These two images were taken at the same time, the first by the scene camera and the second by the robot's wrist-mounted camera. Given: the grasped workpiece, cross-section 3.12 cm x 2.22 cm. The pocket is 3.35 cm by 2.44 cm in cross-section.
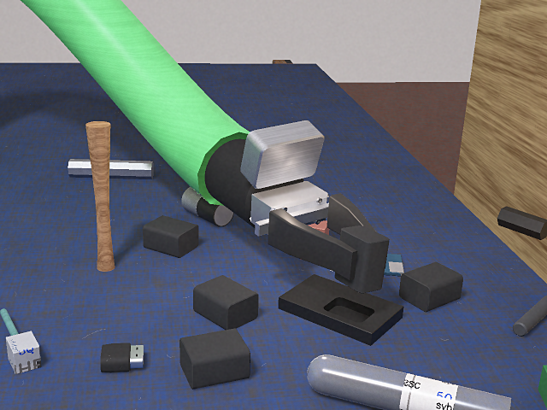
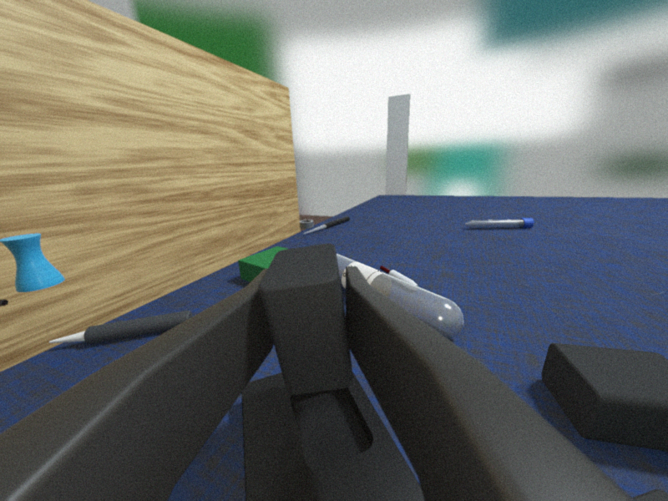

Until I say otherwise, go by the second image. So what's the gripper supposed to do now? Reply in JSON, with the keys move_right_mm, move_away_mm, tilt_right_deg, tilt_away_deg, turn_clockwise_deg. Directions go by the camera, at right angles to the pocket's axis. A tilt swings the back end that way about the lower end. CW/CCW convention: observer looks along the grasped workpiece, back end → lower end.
{"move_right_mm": 1.4, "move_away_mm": -4.9, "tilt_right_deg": 6, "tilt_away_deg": 1, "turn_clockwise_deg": -19}
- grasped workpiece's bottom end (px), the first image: (357, 283)
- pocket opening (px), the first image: (349, 309)
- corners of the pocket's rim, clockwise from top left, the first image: (321, 308), (338, 296), (377, 310), (360, 324)
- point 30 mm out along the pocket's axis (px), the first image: (352, 273)
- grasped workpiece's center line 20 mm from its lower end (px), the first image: (361, 257)
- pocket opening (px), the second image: (328, 415)
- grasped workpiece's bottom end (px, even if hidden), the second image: (320, 356)
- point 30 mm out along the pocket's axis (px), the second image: (324, 351)
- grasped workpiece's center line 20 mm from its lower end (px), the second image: (311, 310)
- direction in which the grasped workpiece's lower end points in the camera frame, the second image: [0.14, 0.93, 0.35]
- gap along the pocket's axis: 23.7 mm
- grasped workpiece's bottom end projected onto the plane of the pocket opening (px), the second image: (323, 404)
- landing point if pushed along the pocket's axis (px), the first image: (355, 311)

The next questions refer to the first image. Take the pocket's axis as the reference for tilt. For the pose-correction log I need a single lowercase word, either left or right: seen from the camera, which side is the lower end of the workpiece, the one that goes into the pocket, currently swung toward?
left

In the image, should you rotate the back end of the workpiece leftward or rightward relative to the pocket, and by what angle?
Leftward, 3°
